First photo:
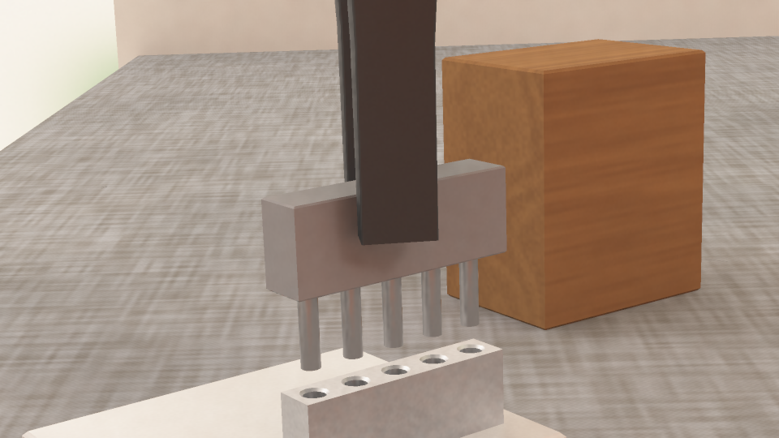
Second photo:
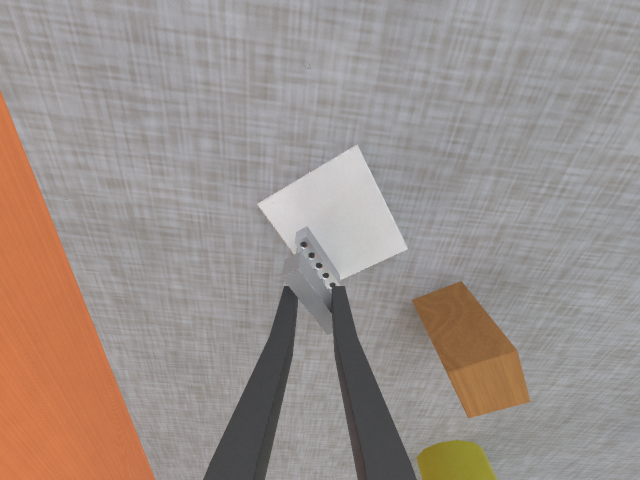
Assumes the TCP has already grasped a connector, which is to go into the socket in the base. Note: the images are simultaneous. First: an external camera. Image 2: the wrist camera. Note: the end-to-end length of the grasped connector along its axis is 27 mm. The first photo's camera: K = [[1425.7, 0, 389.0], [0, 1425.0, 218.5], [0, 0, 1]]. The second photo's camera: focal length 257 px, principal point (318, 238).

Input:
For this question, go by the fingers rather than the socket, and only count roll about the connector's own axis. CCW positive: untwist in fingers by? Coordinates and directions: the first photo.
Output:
-30°
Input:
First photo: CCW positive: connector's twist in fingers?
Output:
+30°
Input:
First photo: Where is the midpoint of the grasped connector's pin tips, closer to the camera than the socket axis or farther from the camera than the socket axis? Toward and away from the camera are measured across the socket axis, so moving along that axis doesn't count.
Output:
closer
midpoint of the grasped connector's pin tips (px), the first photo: (393, 344)
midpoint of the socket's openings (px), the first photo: (395, 369)
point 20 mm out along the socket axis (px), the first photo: (391, 251)
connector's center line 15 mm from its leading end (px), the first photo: (390, 254)
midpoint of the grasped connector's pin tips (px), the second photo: (315, 270)
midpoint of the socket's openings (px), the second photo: (319, 266)
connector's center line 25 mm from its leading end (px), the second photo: (314, 301)
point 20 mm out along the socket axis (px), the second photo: (319, 288)
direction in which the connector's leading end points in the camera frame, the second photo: [0.00, -0.46, 0.89]
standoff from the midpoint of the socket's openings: 5.1 mm
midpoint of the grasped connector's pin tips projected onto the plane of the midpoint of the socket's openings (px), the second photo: (315, 265)
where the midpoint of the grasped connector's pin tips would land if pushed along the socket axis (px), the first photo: (394, 374)
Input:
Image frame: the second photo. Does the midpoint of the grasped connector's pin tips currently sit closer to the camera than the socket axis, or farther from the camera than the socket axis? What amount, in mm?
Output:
closer, 0.4 mm
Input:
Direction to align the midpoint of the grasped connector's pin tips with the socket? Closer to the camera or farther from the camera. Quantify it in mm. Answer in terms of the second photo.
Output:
farther, 0.4 mm
